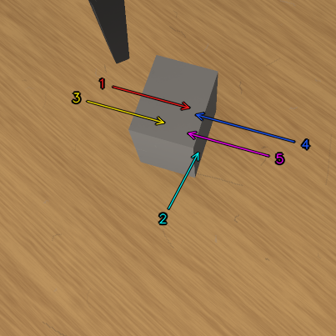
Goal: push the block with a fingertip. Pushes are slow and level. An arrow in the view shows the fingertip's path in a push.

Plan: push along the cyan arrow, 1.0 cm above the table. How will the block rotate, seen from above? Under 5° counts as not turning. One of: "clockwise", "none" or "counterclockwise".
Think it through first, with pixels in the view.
The push goes from (168, 208) to (198, 152).
In the view, it goes mostly up.
The center of mass is at (176, 119). Projected to the push's height, it's at (178, 129).
The push's line passes right of the center of mass.
Pushing up, right of the center of mass, turns it counterclockwise.
Answer: counterclockwise
